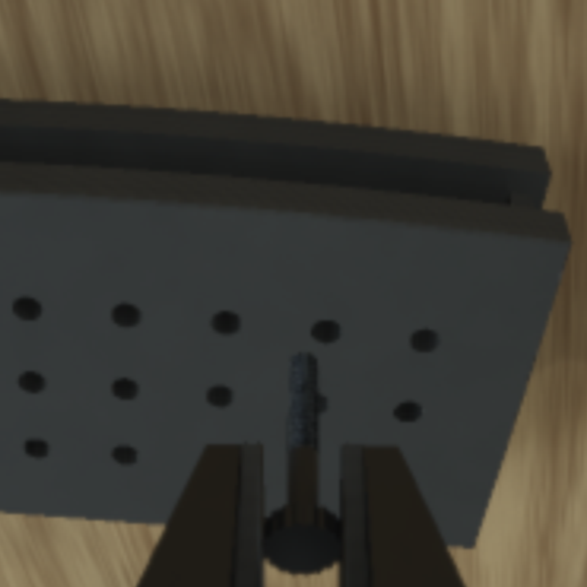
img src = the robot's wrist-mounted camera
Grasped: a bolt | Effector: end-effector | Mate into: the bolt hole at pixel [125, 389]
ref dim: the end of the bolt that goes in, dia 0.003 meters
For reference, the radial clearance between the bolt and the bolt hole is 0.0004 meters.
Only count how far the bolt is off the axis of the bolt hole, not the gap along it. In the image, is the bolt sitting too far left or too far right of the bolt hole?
Right
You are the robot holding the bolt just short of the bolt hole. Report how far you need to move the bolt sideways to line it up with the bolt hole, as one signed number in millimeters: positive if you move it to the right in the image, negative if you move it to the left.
-20 mm
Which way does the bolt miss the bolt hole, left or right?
right
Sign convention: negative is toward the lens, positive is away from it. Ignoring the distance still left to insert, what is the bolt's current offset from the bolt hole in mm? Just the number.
-26
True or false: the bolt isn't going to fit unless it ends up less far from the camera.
False
